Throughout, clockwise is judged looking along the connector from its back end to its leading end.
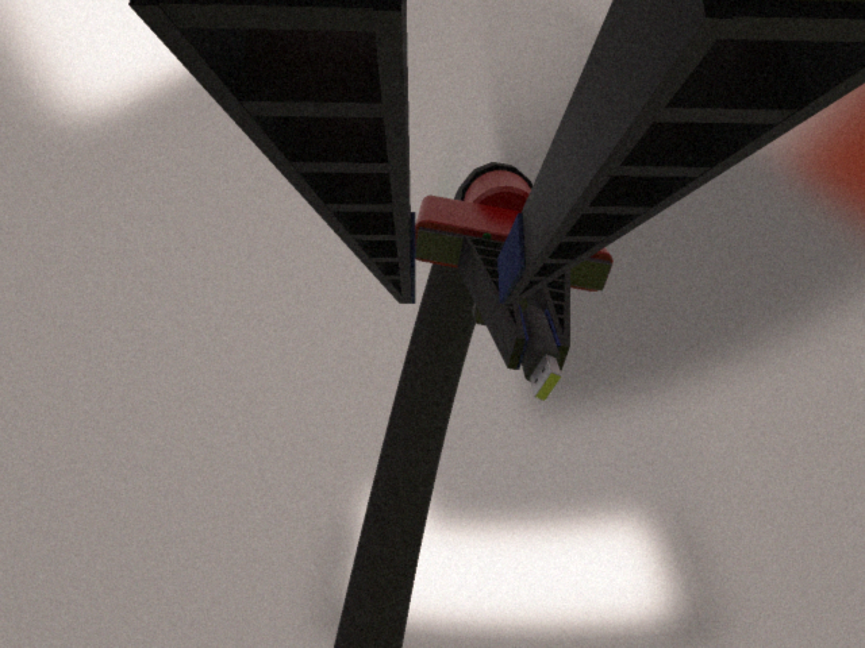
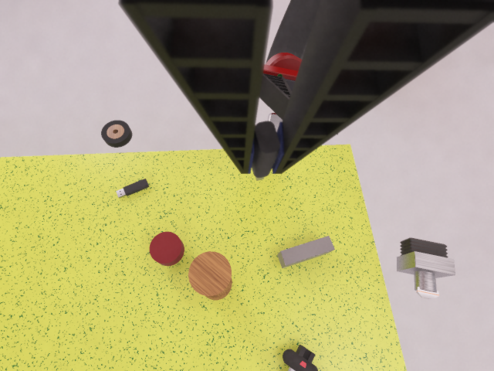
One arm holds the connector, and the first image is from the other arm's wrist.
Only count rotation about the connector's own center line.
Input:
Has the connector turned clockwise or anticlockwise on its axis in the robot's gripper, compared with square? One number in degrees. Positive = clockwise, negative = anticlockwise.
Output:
-14
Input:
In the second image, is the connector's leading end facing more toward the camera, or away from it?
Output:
Away
